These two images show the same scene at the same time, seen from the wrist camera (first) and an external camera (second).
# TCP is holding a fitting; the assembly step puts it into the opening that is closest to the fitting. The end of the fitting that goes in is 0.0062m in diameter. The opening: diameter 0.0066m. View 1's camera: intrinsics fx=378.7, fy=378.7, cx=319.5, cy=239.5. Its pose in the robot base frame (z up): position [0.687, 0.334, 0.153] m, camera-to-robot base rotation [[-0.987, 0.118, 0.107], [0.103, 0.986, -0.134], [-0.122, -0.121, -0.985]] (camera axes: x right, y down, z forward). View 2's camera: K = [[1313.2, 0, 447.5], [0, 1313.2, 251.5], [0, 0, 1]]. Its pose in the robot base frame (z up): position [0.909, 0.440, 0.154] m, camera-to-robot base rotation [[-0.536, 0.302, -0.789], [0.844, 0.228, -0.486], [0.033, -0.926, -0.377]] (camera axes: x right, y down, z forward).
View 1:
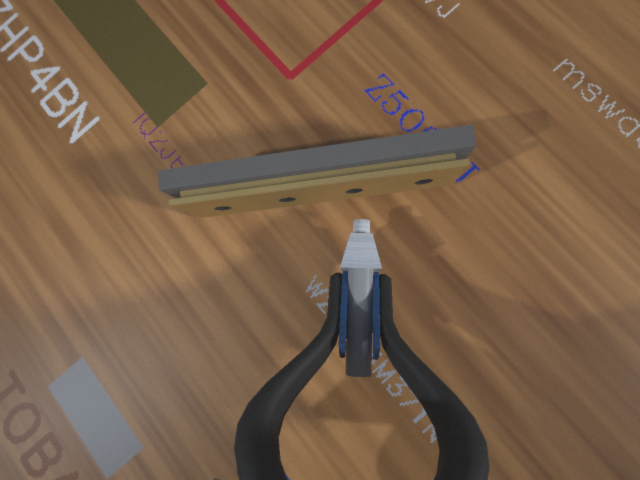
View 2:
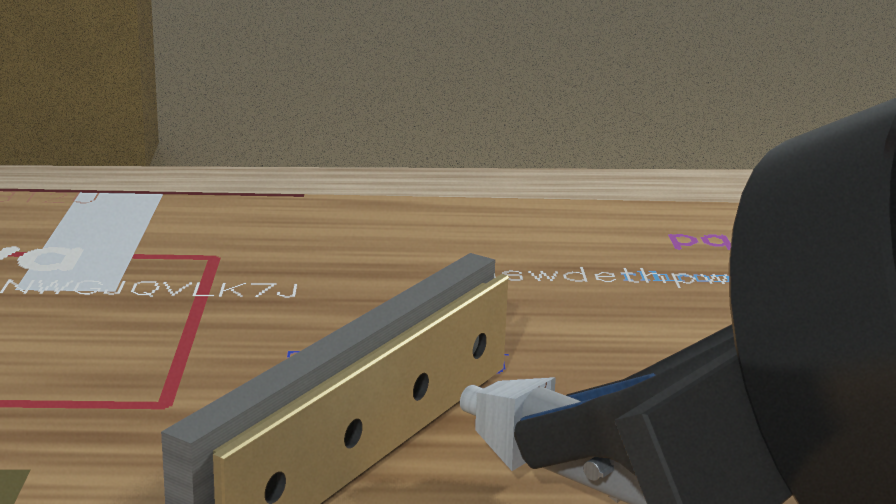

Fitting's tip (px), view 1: (361, 220)
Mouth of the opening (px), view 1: (354, 191)
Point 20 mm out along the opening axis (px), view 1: (360, 243)
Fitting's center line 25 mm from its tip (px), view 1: (360, 288)
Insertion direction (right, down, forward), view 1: [-0.10, -0.99, 0.13]
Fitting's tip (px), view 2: (468, 398)
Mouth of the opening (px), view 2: (420, 386)
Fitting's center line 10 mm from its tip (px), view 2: (503, 412)
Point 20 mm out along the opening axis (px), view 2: (497, 412)
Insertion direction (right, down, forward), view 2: [-0.84, -0.23, 0.49]
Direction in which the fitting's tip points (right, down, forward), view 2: [-0.76, -0.24, 0.60]
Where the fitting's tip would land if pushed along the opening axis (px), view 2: (424, 383)
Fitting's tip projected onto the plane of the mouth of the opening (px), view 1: (358, 190)
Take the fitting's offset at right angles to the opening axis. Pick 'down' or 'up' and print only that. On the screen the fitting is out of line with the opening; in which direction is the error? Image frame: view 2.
up
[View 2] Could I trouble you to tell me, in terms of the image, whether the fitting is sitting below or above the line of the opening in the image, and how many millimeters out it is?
Above, 1 mm
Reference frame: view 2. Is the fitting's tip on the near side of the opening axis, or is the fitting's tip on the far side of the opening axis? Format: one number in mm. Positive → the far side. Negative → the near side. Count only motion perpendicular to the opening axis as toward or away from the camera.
1
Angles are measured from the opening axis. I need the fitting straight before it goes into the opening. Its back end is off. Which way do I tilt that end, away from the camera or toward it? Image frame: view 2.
Away from the camera.
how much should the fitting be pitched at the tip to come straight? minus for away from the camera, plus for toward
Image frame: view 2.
+8°
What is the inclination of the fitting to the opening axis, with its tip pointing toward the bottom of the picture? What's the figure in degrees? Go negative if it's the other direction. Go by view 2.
-3
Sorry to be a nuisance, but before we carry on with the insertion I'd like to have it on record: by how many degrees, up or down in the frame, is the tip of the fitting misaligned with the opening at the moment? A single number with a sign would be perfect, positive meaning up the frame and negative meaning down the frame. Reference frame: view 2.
+3°
